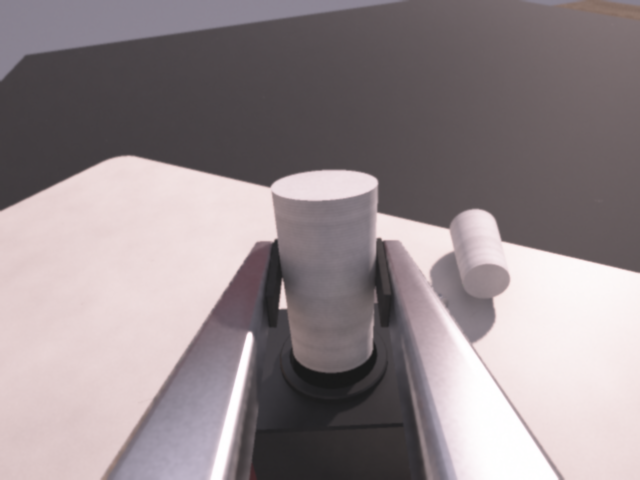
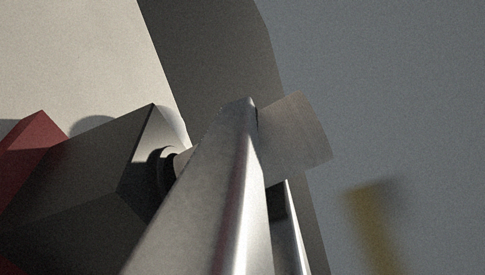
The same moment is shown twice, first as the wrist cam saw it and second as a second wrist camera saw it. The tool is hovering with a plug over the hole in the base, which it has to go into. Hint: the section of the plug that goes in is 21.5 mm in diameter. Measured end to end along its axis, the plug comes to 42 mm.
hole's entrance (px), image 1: [333, 353]
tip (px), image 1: [332, 347]
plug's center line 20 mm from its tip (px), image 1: [328, 275]
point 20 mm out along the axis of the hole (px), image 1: [328, 292]
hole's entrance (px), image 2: [183, 186]
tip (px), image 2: [189, 184]
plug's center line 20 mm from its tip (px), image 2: [248, 156]
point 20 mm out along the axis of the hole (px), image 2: [242, 166]
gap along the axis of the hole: 2 mm
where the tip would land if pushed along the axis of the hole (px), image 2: [183, 186]
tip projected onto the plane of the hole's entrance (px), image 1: [333, 353]

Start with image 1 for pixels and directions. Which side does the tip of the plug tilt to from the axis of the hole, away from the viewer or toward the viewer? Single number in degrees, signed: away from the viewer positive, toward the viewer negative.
-11.5

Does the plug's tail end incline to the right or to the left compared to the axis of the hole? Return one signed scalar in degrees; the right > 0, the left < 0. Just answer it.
+1.5
